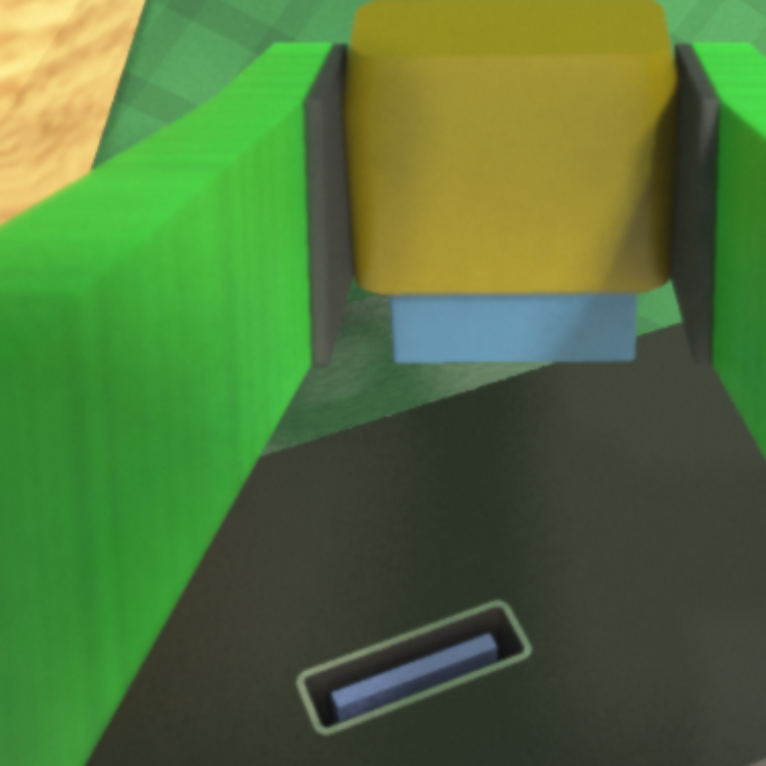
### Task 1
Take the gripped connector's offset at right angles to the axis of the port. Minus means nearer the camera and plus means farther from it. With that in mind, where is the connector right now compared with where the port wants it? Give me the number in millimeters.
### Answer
+5.0 mm
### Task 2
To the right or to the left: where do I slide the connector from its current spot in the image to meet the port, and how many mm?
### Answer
To the left, 11.0 mm
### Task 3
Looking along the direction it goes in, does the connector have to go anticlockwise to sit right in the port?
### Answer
Yes
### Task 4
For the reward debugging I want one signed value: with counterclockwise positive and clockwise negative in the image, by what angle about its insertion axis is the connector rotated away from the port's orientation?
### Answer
-25°
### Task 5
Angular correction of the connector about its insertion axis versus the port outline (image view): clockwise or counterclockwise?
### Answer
counterclockwise
